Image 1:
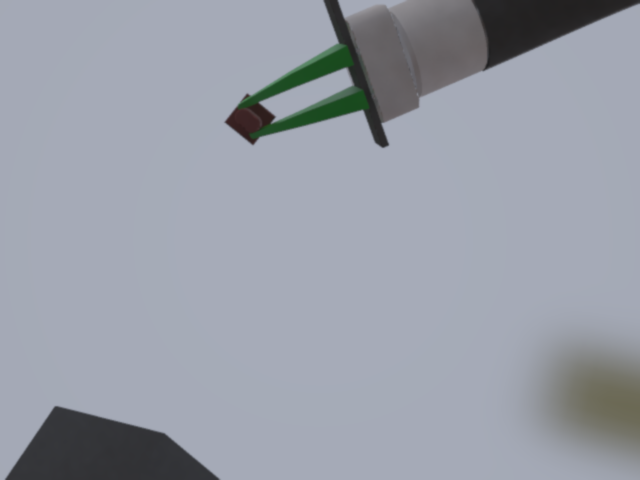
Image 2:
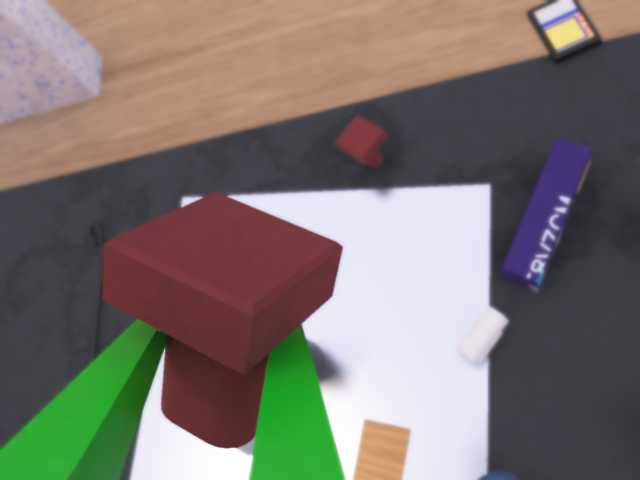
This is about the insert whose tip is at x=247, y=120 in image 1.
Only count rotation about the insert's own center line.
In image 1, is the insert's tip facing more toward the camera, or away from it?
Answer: toward

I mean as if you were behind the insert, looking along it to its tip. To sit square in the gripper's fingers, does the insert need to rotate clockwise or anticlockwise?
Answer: anticlockwise

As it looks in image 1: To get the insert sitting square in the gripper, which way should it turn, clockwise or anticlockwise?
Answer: clockwise

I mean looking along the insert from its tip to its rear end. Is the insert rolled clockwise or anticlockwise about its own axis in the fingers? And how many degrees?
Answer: anticlockwise, 29°

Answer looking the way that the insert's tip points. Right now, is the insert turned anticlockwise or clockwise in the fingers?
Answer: clockwise
